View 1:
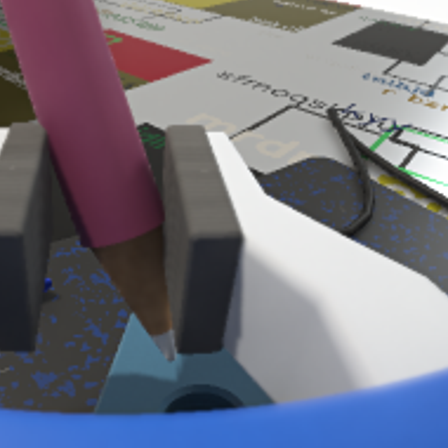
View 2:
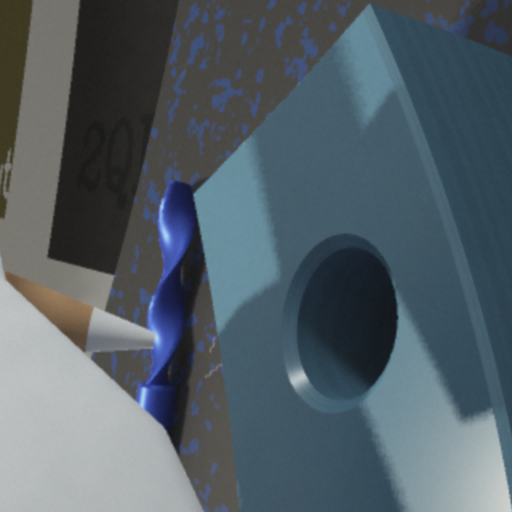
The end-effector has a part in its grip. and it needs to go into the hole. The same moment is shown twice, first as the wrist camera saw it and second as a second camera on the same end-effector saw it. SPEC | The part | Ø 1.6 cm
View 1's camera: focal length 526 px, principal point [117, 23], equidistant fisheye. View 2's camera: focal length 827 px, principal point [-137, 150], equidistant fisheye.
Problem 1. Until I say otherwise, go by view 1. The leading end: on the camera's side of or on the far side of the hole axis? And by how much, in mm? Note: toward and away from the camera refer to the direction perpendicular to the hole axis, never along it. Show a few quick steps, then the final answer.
View 1: leading end at [171, 359], hole at [202, 418]
View 2: leading end at [154, 340], hole at [335, 323]
Let g be the gap along the axis, d the offset away from view 1's camera, and s the offset to the right in view 1
s ≈ -8.0 mm
In view 1 it looks 10.2 mm out along the axis: 0.55 g + 0.83 d + 0.05 s = 10.2
In view 2 it looks 3.3 mm across the axis (down is positive): -0.88 d - 0.47 s = 3.3
Solving: g = 18.5 mm, d = 0.5 mm
Answer: 0.5 mm to the far side
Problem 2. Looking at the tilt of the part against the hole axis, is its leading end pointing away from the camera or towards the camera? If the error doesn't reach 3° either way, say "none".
Towards
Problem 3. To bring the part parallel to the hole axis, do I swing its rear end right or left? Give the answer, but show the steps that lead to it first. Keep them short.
Leading end at [171, 359]
50 mm back along its center line: [82, 109]
If it were straight, that would be at [197, 120]
The difference has a component of 133.9 px left
At about 6.37 px/mm, that's 133.9 / 6.37 = 21.0 mm
Its rear end leans asin(21.0 / 50) = 25° that way, so its leading end points right
Answer: Right
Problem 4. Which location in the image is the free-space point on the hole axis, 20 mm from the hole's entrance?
[216, 361]
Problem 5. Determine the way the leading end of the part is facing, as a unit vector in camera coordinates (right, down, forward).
[0.32, 0.93, -0.16]
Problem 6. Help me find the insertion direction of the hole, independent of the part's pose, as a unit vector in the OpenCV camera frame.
[-0.02, 0.97, 0.25]
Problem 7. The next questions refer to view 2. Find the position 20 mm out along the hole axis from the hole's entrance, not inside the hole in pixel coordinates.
[182, 311]
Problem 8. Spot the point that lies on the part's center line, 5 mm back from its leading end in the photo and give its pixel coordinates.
[107, 332]
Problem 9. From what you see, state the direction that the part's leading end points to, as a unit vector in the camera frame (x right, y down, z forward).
[0.92, 0.13, -0.38]
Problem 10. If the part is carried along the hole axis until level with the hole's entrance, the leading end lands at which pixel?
[290, 349]
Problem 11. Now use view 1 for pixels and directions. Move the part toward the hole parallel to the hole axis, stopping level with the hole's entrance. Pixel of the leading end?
[164, 411]
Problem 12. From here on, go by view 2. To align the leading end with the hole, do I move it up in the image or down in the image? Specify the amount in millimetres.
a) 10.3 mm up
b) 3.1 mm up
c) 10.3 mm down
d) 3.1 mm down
b
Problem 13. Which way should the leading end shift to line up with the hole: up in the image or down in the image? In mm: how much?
3.1 mm up
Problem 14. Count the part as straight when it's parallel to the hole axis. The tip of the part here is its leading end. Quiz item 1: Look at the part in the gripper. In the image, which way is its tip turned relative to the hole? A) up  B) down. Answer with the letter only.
B
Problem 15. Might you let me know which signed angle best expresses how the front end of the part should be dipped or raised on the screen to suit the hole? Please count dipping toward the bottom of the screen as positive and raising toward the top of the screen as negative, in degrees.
-4°
